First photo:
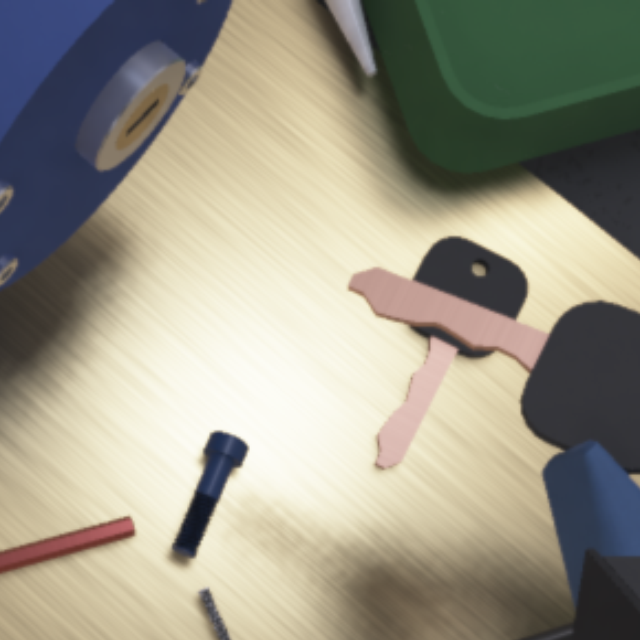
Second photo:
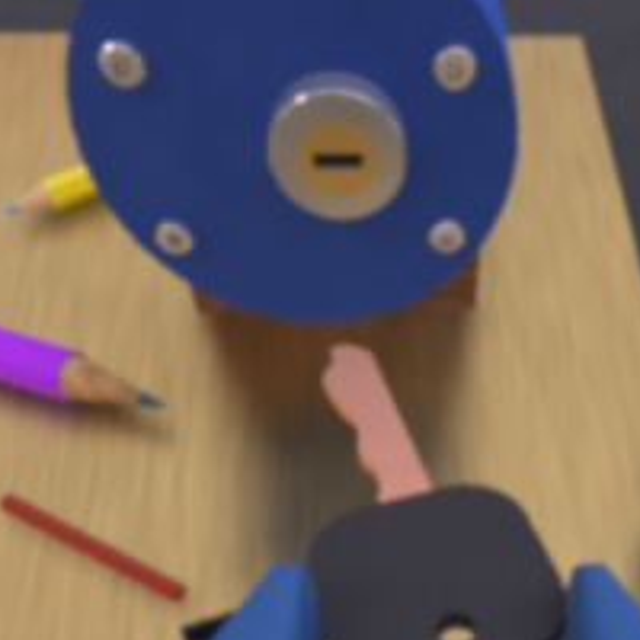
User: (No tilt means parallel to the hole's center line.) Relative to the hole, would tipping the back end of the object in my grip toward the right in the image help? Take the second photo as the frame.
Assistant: No
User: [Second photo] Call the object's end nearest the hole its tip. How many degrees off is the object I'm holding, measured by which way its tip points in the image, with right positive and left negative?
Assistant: -13°
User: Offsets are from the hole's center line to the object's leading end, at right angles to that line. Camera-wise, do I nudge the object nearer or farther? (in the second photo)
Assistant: farther
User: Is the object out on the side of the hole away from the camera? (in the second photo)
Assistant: No
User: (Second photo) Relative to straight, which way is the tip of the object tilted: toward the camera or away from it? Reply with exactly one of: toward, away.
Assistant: away
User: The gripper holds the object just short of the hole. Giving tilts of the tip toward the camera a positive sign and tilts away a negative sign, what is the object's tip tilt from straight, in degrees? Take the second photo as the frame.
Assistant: -13°
